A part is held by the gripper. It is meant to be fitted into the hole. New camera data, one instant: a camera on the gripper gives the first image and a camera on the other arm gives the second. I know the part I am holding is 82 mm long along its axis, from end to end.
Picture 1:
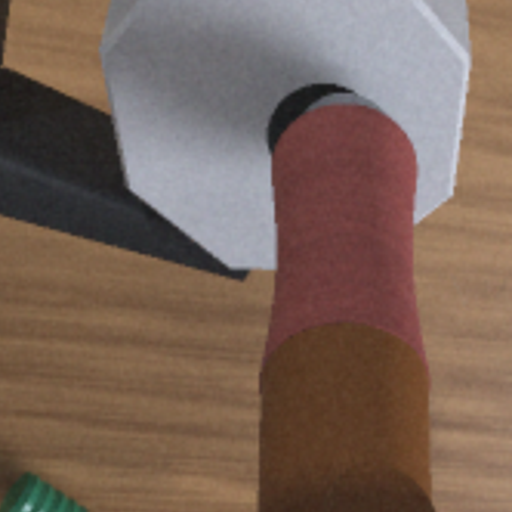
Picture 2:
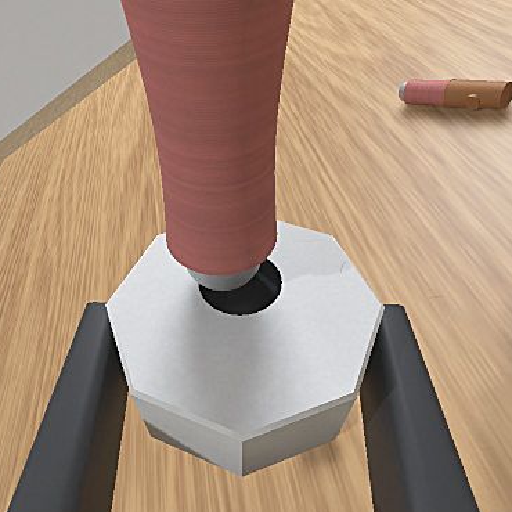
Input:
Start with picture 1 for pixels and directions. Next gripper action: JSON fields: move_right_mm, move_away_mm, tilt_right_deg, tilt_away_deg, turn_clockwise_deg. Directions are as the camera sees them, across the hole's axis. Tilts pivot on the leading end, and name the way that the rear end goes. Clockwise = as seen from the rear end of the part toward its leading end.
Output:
{"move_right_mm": -2.4, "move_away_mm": 2.2, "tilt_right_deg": -1, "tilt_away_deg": 0, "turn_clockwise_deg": 0}
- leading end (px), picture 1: (344, 135)
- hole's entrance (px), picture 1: (324, 140)
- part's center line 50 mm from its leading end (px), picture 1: (344, 448)
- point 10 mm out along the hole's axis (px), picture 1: (322, 191)
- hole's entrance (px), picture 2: (240, 281)
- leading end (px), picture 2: (223, 266)
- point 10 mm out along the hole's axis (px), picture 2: (240, 240)
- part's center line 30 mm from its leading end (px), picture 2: (213, 91)
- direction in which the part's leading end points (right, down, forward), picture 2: [0.02, 0.57, 0.82]
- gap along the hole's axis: 2.3 mm
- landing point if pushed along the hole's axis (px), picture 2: (223, 274)
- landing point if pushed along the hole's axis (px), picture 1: (344, 124)
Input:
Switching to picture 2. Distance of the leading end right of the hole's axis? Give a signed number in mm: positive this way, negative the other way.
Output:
-2.9
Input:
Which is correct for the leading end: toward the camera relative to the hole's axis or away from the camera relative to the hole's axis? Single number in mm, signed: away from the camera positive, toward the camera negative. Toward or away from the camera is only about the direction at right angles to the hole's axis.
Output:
1.6
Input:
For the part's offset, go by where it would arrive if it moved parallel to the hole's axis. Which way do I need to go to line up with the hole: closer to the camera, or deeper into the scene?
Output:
Closer to the camera.
